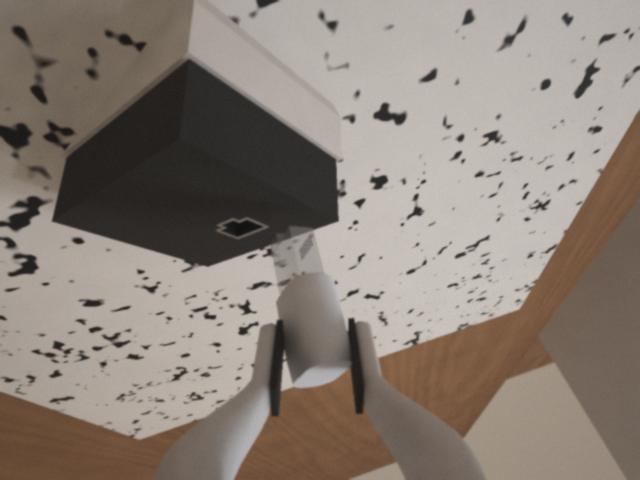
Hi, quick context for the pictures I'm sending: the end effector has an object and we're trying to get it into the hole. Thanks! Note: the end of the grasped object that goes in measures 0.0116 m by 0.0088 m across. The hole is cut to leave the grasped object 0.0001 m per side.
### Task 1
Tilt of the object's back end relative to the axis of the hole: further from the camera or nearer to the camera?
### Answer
Nearer

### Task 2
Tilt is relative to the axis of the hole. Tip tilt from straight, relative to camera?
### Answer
11.9° away from the camera.

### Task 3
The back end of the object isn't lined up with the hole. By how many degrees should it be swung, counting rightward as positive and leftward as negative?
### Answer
-9.6°

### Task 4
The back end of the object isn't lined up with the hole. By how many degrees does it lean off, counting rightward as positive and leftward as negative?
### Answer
+9.6°

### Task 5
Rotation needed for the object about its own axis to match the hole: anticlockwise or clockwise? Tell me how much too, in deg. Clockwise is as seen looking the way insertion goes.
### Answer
Clockwise, 25.3 degrees

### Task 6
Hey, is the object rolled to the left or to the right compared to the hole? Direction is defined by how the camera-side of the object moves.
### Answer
Left

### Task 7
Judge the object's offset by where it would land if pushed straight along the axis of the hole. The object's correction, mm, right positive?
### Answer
-14.0 mm

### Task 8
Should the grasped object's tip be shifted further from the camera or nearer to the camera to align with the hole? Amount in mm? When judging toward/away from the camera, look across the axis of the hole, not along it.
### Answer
Further, 13.9 mm

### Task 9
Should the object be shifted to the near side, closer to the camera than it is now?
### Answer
No
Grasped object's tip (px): (292, 239)
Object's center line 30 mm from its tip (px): (316, 348)
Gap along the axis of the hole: 8.7 mm
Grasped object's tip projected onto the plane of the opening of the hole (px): (293, 209)
